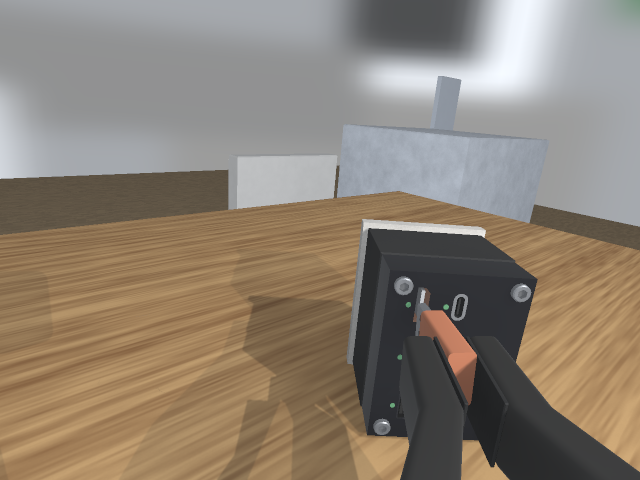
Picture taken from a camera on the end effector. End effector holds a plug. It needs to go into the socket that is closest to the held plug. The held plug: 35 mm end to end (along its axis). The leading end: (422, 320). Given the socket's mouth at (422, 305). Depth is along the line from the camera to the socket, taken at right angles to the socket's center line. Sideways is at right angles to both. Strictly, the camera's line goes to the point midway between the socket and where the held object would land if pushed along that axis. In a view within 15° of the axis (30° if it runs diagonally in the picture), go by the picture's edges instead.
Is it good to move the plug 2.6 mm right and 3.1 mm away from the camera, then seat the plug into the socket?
Not yet. That move goes the wrong way. Swing the plug's tail end 2° left, pivoting on its leading end. Turn it 4° clockwise, as seen from its tail end. Move the plug 2.6 mm right and 3.1 mm toward the camera. Then push it straight in.
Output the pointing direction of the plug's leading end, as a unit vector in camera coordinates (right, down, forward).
[-0.05, -0.28, 0.96]
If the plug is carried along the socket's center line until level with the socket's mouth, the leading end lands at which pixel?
(419, 314)
